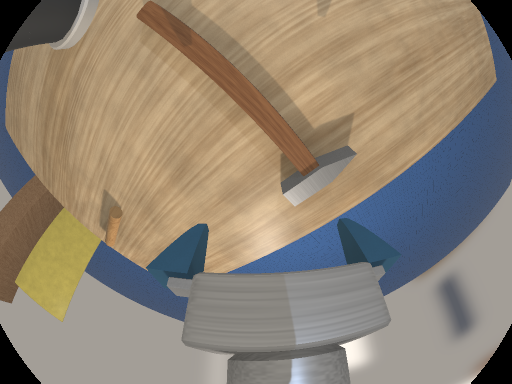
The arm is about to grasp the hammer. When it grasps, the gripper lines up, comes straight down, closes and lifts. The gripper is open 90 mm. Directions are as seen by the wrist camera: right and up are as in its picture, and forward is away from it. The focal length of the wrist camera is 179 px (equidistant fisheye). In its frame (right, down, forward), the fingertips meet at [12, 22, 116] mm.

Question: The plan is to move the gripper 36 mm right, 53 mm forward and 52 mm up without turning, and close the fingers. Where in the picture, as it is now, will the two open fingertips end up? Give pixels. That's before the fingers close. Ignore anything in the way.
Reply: [259, 162] and [346, 162]

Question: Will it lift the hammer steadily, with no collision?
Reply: No

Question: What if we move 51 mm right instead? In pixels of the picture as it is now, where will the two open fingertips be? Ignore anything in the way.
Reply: [283, 227] and [390, 217]

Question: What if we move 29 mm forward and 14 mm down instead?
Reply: [217, 236] and [322, 232]

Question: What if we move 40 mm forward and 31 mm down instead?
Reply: [220, 251] and [317, 247]
